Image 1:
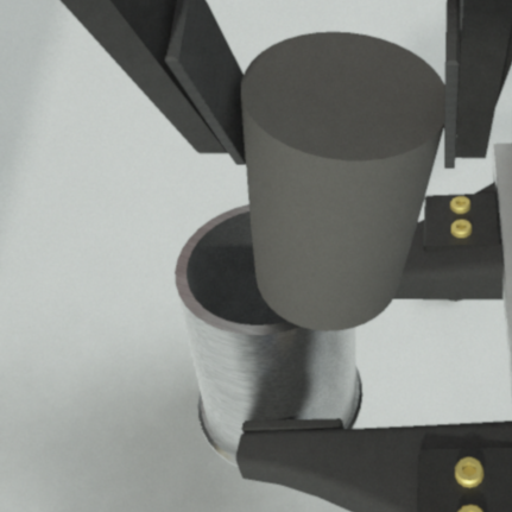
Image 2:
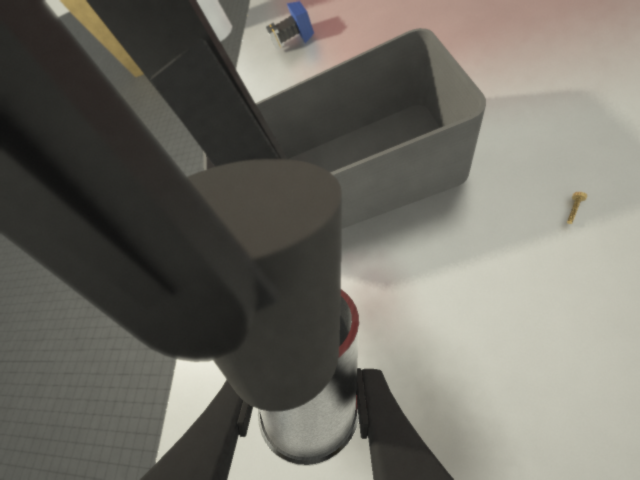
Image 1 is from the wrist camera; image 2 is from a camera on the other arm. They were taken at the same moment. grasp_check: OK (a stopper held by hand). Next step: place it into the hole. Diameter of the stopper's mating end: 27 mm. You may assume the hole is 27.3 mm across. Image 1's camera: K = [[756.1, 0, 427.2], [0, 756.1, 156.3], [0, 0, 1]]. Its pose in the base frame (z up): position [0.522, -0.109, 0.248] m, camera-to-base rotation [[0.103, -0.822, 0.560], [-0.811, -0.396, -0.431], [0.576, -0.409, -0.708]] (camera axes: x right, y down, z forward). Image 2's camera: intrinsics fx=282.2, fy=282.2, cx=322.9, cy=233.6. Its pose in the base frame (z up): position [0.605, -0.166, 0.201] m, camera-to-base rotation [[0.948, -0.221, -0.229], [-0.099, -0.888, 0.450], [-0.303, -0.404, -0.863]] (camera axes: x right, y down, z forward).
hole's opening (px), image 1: x=266, y=262
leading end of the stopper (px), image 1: x=329, y=270
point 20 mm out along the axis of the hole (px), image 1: x=257, y=177
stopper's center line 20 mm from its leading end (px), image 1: x=337, y=189
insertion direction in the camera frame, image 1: [-0.06, 0.76, 0.64]
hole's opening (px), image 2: x=299, y=317
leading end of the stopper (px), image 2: x=284, y=351
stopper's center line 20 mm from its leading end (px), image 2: x=267, y=291
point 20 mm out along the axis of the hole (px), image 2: x=292, y=255
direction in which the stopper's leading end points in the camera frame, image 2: [0.07, 0.80, 0.59]
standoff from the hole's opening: 1.4 mm
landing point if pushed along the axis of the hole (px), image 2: x=284, y=355
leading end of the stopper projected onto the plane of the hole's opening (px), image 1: x=329, y=276
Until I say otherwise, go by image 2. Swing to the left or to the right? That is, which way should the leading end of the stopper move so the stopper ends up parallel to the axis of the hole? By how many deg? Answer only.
3 deg left
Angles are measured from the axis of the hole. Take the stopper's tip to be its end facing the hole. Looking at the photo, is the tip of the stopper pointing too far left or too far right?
It's pointing too far right.
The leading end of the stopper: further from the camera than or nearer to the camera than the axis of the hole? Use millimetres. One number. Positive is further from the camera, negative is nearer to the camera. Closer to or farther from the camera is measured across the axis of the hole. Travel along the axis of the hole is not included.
-10.4
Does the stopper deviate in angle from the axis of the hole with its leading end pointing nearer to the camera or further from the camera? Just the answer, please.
further
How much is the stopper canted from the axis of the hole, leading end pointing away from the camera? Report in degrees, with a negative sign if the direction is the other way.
5
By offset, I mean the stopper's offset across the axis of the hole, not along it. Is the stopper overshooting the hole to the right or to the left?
left
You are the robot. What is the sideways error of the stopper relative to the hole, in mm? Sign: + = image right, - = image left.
-4.7 mm
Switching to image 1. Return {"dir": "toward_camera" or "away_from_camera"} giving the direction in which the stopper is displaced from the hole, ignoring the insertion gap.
{"dir": "toward_camera"}
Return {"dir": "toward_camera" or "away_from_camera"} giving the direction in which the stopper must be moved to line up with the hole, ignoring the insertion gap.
{"dir": "away_from_camera"}
